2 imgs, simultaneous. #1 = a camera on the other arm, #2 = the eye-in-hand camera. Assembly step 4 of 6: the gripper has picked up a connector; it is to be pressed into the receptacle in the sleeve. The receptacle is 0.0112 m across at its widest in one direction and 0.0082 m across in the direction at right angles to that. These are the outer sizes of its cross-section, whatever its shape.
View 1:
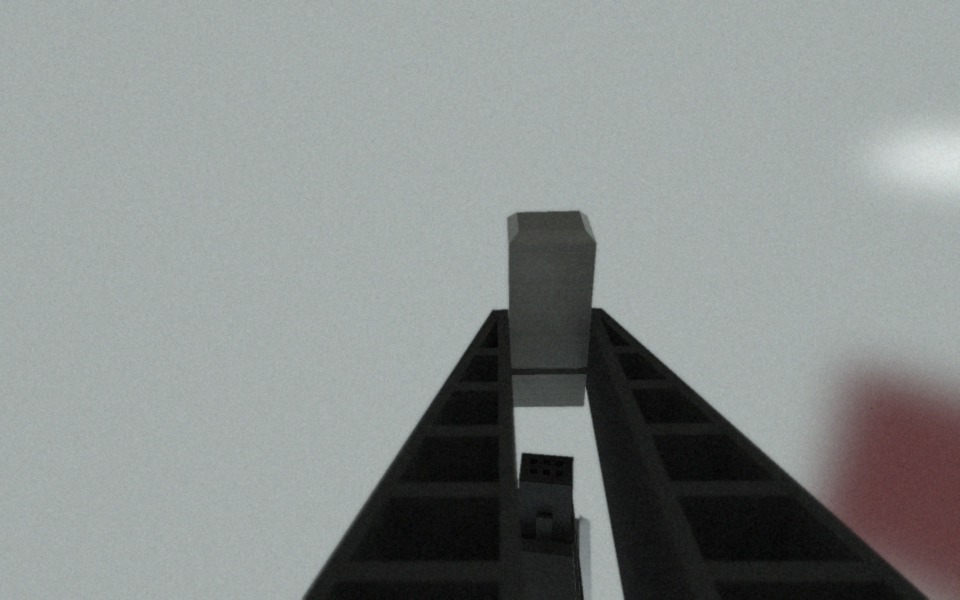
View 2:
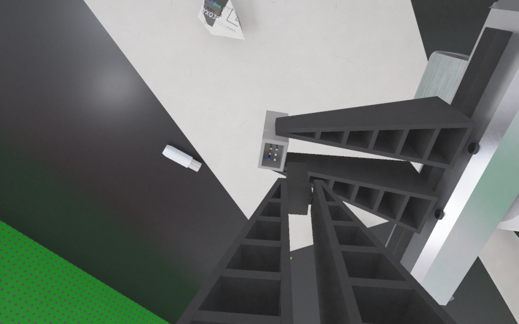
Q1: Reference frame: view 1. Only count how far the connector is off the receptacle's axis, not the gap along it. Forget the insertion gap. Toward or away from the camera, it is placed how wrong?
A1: Too much toward the camera

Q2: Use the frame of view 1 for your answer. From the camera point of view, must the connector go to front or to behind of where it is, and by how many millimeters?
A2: To behind, 9.6 mm

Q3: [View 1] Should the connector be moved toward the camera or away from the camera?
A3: away from the camera

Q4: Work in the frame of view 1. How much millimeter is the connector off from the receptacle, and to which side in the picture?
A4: 1.0 mm to the right

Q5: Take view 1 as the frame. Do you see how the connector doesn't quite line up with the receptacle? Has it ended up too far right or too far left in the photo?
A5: It's ended up too far right.

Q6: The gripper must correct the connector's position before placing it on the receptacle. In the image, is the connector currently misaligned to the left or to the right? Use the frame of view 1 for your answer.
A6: To the right
